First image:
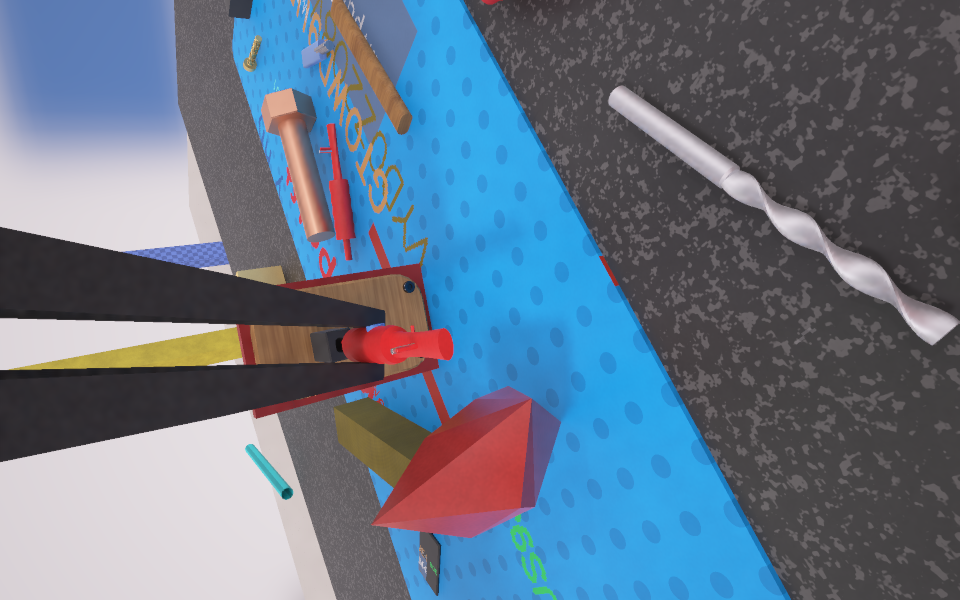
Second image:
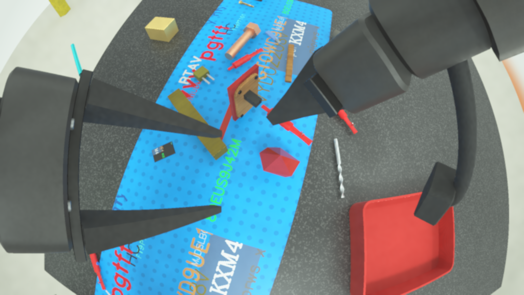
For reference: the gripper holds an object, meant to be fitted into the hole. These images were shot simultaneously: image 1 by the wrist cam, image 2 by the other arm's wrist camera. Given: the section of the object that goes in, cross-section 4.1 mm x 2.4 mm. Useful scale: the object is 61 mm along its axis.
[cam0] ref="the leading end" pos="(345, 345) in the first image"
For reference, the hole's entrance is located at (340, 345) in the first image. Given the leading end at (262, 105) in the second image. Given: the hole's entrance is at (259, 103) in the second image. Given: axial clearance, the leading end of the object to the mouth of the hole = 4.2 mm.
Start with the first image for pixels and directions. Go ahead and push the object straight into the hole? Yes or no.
Yes. It's lined up and straight, so push it straight in.
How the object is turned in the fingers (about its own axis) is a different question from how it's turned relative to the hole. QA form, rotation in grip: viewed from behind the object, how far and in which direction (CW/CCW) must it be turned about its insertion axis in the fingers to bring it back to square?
12.5° CW
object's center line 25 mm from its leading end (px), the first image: (378, 344)
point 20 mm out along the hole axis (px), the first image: (365, 345)
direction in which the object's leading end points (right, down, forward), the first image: [-0.54, 0.09, 0.84]
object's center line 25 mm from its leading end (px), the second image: (281, 120)
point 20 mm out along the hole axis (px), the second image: (274, 115)
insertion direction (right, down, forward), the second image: [-0.76, -0.63, 0.18]
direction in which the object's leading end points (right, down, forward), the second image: [-0.76, -0.62, 0.19]
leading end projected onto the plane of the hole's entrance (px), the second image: (259, 103)
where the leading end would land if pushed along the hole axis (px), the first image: (341, 345)
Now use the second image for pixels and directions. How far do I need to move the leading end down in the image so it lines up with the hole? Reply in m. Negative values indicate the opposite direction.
0.000
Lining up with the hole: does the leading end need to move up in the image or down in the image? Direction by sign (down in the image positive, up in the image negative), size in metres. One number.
0.000
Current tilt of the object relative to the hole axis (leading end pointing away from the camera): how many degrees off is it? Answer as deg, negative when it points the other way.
+0.2
